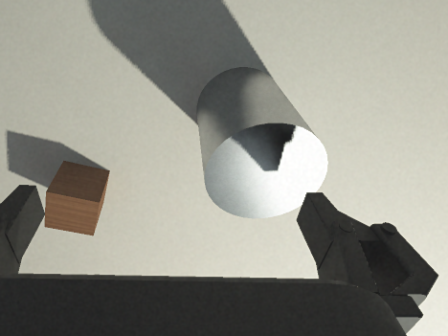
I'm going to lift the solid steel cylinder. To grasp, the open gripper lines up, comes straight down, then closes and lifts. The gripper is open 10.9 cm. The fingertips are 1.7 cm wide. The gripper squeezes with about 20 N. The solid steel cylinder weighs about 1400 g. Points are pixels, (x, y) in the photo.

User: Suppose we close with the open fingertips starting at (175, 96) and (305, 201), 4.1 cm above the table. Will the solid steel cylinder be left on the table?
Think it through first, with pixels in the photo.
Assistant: Way in: clear.
The fingers overlap it by 3.0 cm from their tips.
Width at the pads: 5.7 cm
Once gripped, the pads press on it about 10° from head-on.
Weight: about 1400 g
Center of mass: (249, 136), 0.7 cm horizontally from the middle of where it's gripped
The pads can hold that.
Answer: No.
